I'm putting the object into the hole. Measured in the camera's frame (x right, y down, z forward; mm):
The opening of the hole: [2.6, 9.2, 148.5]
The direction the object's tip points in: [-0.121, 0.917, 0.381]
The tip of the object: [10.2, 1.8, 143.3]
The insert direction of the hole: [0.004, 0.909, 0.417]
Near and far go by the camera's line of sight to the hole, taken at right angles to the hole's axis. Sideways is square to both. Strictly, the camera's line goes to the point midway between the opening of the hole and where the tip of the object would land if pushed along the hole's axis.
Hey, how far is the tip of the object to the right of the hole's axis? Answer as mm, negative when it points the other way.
+7.7

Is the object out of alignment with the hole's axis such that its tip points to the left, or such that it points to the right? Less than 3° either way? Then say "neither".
Left

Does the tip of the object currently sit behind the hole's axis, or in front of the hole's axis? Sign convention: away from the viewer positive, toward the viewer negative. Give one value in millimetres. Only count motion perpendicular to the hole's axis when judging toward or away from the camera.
-1.3

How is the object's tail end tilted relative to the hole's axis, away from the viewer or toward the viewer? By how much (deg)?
Away, 2°
